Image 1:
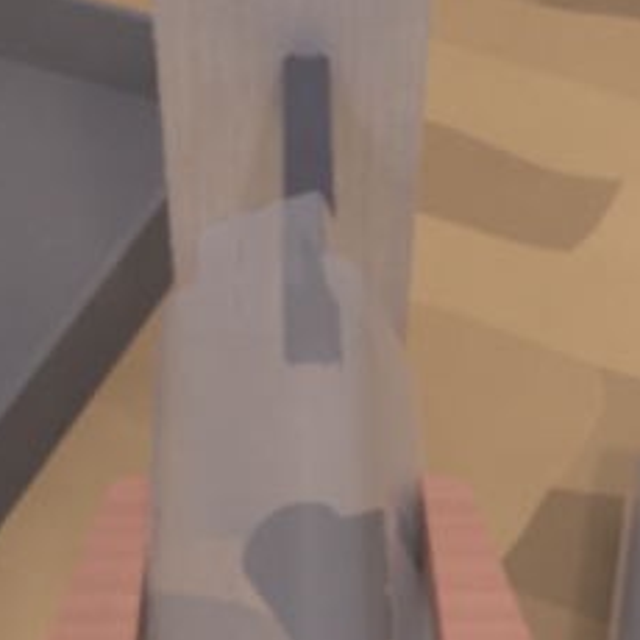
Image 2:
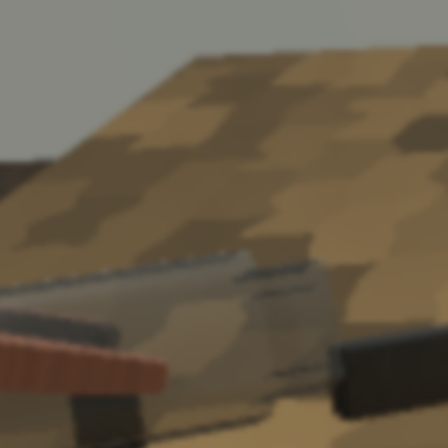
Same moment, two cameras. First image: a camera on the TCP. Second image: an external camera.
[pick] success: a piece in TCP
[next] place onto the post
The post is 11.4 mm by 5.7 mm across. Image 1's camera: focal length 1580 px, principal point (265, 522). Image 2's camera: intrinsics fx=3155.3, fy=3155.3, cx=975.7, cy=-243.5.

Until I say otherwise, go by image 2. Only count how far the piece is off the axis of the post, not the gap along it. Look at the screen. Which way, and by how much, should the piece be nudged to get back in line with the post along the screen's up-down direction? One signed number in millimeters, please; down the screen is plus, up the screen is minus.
+9.0 mm
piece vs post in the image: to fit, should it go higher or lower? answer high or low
low
